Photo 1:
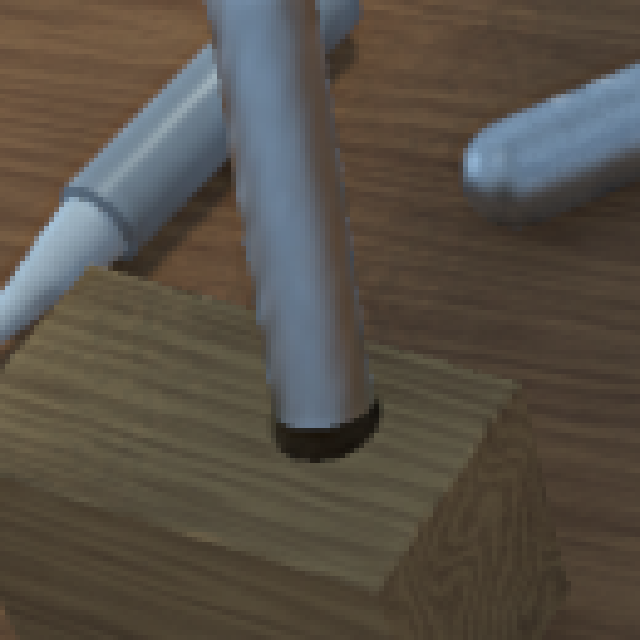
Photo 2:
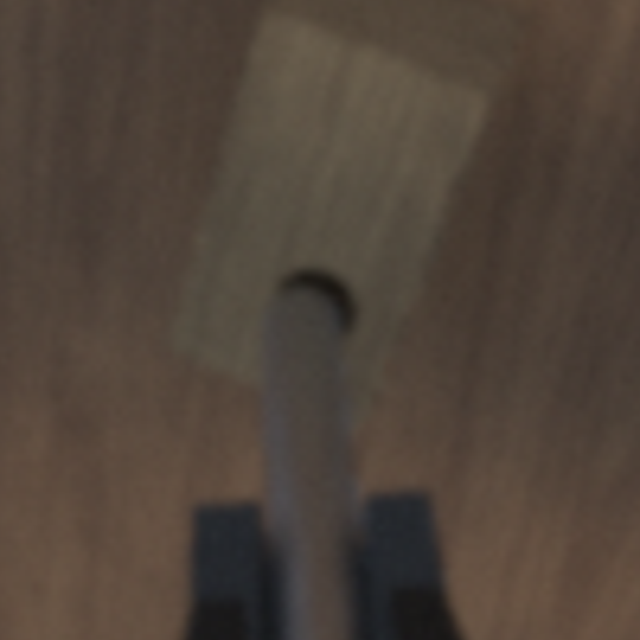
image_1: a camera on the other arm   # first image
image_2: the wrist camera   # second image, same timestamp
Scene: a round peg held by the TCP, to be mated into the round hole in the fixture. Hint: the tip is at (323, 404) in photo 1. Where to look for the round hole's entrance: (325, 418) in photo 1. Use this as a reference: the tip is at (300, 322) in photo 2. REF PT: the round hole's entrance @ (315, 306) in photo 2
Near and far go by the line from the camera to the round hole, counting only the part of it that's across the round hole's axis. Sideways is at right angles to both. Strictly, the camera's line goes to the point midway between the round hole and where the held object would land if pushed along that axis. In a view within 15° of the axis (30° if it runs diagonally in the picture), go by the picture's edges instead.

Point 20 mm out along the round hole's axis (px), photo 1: (286, 294)
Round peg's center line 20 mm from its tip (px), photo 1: (298, 243)
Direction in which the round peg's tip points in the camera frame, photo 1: [0.06, 0.86, 0.51]
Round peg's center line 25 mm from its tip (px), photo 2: (306, 414)
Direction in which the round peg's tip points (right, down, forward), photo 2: [-0.05, -0.47, 0.88]
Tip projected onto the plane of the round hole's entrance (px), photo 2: (307, 310)
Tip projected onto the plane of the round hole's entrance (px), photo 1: (330, 426)
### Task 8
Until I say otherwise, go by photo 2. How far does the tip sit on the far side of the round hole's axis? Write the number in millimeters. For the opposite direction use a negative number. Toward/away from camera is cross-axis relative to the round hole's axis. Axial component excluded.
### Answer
1.3
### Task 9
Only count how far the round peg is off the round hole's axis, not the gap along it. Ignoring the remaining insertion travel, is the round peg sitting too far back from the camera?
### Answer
Yes.
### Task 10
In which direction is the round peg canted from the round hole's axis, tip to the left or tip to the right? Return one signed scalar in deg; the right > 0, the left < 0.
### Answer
-16
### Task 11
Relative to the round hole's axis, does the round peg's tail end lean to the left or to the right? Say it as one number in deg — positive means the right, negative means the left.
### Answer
16
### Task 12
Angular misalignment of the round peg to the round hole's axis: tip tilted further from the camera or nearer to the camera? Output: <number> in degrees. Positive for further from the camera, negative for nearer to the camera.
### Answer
9
